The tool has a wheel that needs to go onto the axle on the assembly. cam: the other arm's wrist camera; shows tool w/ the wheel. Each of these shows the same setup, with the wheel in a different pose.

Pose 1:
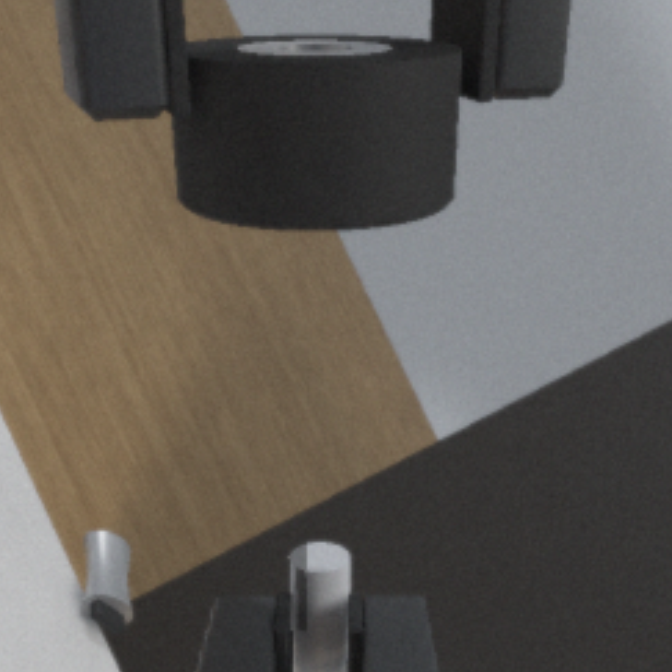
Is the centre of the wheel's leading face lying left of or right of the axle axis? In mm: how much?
0.0 mm

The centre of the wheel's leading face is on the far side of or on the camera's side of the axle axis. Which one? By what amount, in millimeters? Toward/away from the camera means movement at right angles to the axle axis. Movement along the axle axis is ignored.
0.0 mm

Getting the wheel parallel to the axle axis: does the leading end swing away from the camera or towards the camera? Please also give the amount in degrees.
0.0°

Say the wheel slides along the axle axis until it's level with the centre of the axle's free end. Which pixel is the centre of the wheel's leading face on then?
[319, 557]

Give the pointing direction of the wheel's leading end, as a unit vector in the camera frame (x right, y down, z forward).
[0.00, 0.86, 0.51]

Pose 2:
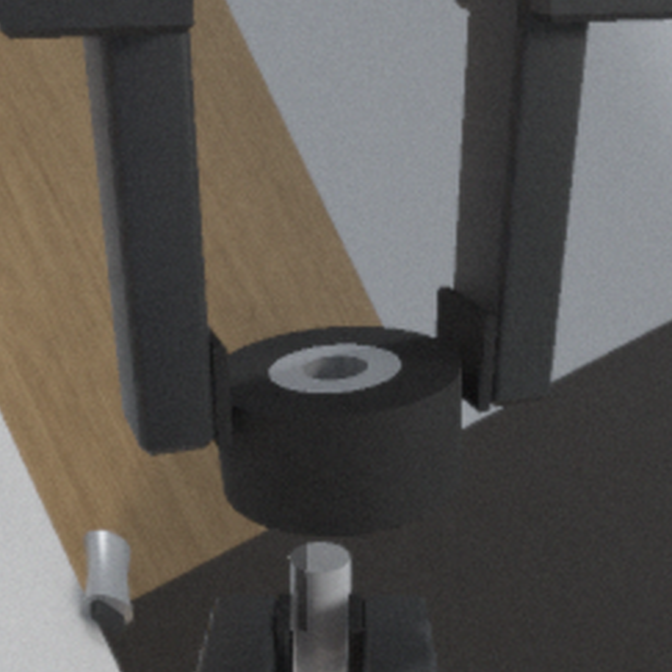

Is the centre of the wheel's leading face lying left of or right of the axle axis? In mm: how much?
Right, 3.7 mm

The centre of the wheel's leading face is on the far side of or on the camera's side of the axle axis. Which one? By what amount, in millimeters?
Far side, 1.2 mm

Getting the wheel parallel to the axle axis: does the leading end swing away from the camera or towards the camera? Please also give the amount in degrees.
Towards, 0.4°

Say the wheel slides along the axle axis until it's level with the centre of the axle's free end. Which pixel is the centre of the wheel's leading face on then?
[342, 553]

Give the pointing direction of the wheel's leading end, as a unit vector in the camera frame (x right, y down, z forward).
[0.07, 0.86, 0.51]

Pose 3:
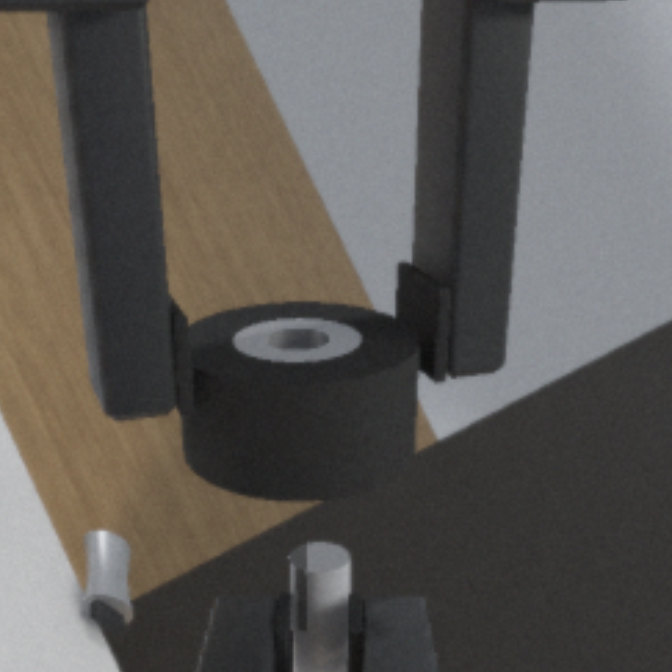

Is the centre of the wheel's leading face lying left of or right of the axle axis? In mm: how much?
Left, 2.9 mm

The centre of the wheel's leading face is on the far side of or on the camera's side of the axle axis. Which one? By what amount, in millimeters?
Far side, 8.6 mm

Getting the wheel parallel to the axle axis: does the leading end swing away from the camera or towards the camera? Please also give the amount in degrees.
Towards, 0.4°

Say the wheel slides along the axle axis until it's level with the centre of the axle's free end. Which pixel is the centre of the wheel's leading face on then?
[301, 531]

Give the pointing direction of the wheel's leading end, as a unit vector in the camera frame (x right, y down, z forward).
[0.00, 0.86, 0.51]

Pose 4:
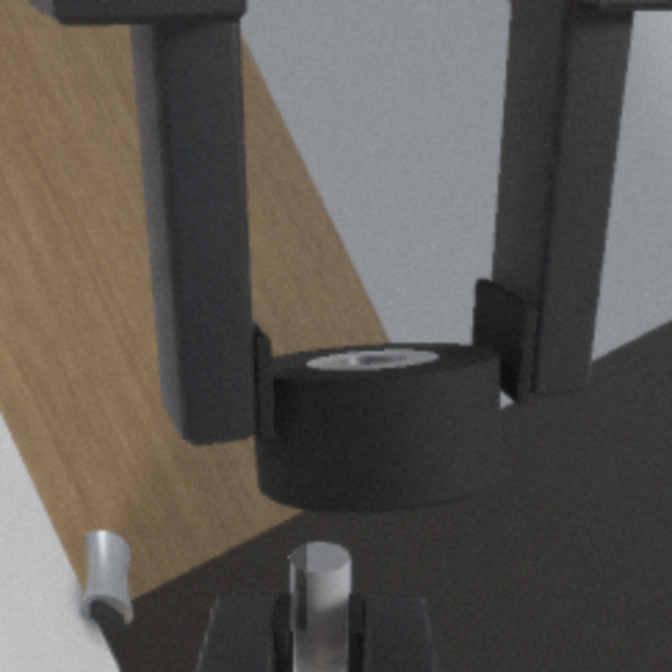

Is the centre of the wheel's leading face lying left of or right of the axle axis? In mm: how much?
Right, 9.2 mm

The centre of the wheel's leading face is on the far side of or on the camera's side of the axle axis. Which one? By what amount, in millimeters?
Camera's side, 1.1 mm

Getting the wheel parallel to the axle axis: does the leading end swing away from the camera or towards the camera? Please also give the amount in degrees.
Away, 12.2°

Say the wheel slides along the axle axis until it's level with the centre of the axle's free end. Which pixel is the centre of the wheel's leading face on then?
[377, 561]

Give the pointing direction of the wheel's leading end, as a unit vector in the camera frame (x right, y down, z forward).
[0.06, 0.95, 0.31]

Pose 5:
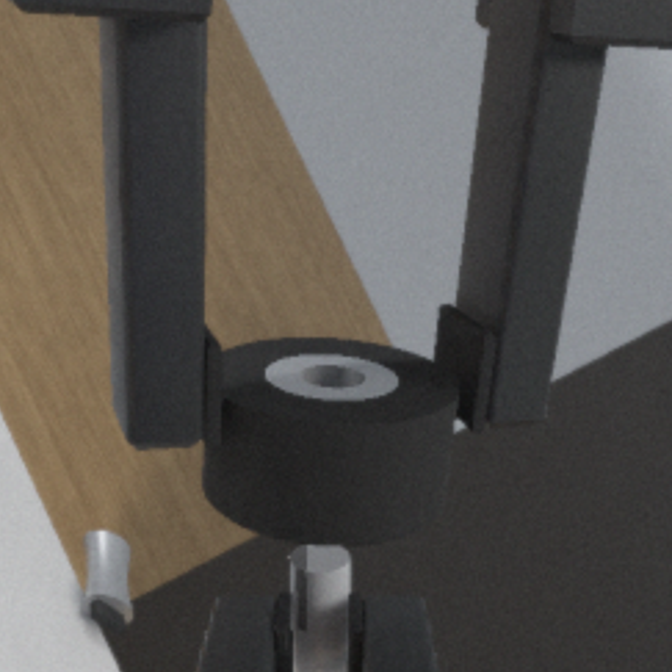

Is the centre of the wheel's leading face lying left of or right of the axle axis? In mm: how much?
Right, 0.8 mm

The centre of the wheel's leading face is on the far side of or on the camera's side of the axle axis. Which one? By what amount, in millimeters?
Camera's side, 1.9 mm

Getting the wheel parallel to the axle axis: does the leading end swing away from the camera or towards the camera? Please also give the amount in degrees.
Away, 1.5°

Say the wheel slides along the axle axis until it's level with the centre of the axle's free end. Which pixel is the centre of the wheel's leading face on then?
[324, 563]

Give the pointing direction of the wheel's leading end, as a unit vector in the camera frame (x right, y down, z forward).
[-0.07, 0.87, 0.48]

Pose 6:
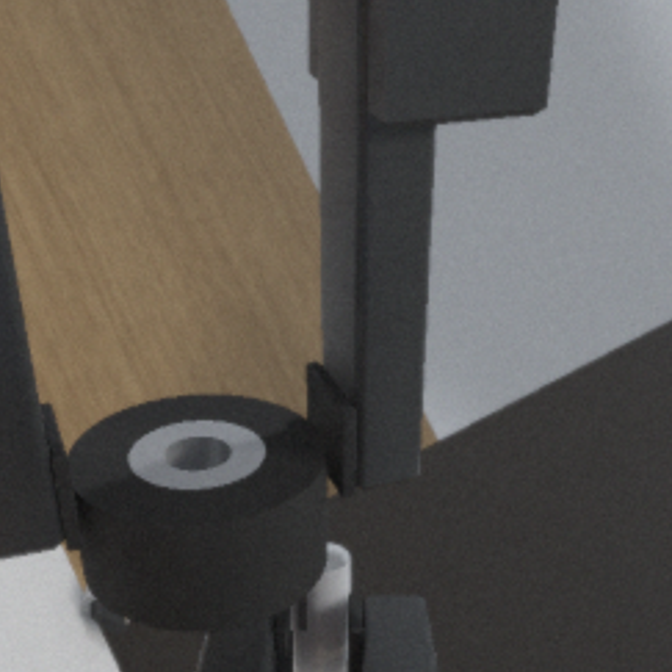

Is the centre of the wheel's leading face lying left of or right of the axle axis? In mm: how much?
Left, 17.6 mm

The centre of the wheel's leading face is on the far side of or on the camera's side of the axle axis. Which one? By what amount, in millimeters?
Camera's side, 6.0 mm

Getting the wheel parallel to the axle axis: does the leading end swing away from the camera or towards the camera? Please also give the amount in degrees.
Towards, 5.3°

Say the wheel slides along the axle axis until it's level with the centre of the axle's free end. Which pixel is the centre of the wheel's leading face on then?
[208, 580]

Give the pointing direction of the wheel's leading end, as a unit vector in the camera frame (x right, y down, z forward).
[0.00, 0.81, 0.58]

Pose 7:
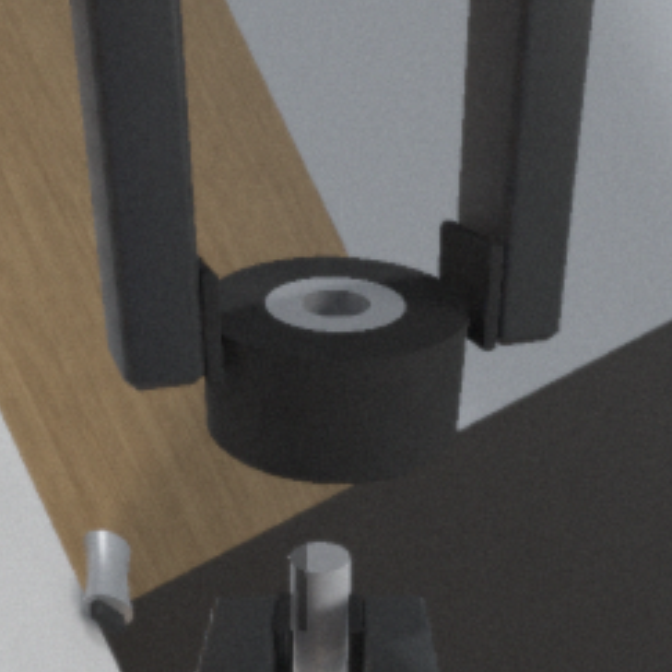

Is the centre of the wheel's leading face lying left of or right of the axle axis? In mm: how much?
Right, 2.0 mm

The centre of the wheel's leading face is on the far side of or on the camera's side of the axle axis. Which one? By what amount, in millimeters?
Camera's side, 1.4 mm

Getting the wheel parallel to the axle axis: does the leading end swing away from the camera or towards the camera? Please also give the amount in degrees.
Towards, 5.0°

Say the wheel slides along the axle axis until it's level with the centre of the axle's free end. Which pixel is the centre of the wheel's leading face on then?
[332, 561]

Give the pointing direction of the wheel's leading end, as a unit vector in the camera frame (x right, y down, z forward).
[-0.03, 0.81, 0.58]

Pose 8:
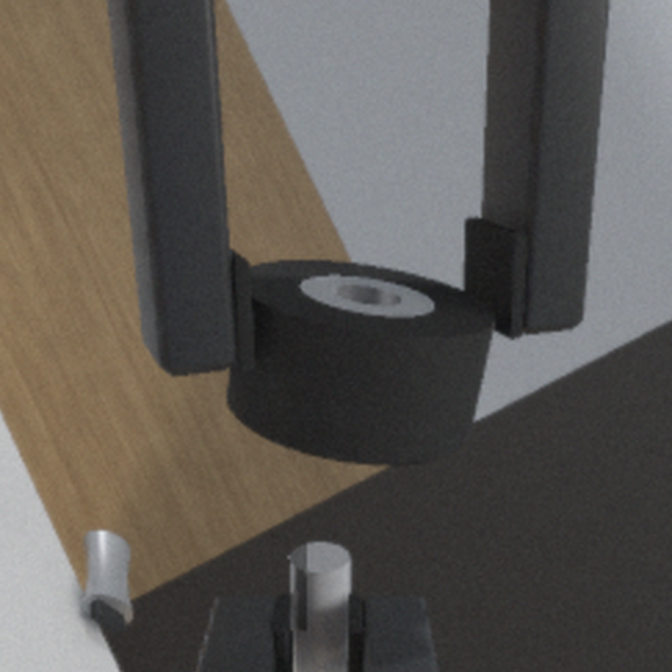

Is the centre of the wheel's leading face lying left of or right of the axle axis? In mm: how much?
Right, 4.5 mm

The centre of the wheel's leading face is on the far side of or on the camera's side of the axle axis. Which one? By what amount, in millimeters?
Far side, 1.5 mm

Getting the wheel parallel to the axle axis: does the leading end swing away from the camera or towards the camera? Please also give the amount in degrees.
Away, 1.8°

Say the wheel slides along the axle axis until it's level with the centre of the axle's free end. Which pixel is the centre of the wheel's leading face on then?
[347, 552]

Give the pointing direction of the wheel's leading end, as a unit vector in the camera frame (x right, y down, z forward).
[-0.14, 0.87, 0.47]
